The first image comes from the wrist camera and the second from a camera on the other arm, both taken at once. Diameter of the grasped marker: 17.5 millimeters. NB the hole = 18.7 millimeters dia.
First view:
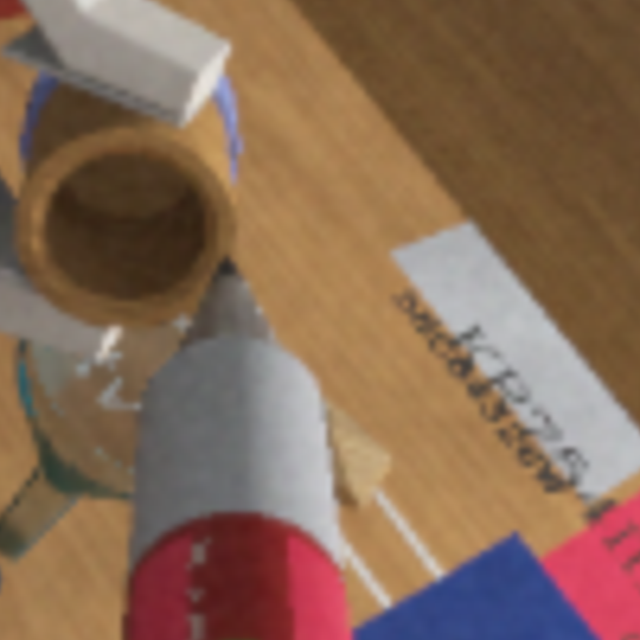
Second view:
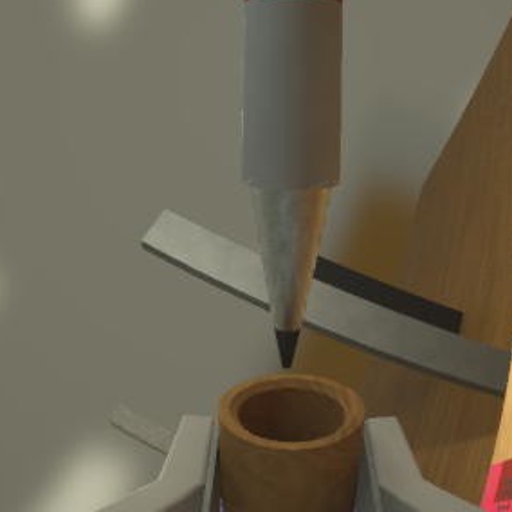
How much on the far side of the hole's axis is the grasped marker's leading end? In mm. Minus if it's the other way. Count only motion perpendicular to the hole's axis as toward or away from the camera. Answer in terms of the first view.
3.3

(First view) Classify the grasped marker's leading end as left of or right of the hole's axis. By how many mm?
11.5 mm right

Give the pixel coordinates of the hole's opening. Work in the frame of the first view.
(125, 232)

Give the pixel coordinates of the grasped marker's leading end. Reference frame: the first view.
(226, 263)

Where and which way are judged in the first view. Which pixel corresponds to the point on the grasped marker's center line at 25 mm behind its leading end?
(229, 361)

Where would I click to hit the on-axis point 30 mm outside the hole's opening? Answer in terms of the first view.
(118, 349)

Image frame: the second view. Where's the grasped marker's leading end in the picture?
(286, 366)

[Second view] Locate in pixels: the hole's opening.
(291, 407)

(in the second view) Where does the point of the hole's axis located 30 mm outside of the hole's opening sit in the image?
(295, 247)

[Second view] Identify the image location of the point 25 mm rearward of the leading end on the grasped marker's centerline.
(289, 247)

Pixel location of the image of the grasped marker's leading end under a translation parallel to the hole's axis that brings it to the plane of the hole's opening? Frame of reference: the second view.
(286, 375)

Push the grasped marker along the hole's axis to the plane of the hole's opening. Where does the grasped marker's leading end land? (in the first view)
(226, 256)
